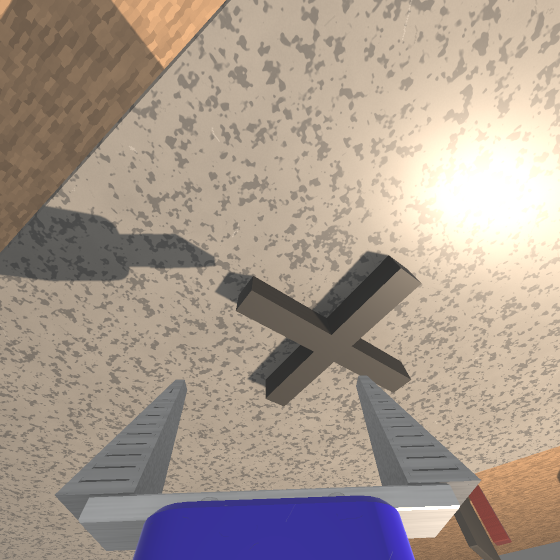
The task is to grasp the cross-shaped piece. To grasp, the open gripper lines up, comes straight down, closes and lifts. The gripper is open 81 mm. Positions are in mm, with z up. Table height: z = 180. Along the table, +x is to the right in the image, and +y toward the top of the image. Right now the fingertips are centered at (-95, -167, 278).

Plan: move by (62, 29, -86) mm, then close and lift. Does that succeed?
No.

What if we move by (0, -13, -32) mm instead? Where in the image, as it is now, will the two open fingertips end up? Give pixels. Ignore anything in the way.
(205, 353) and (338, 351)

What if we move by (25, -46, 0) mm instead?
(245, 437) and (388, 433)
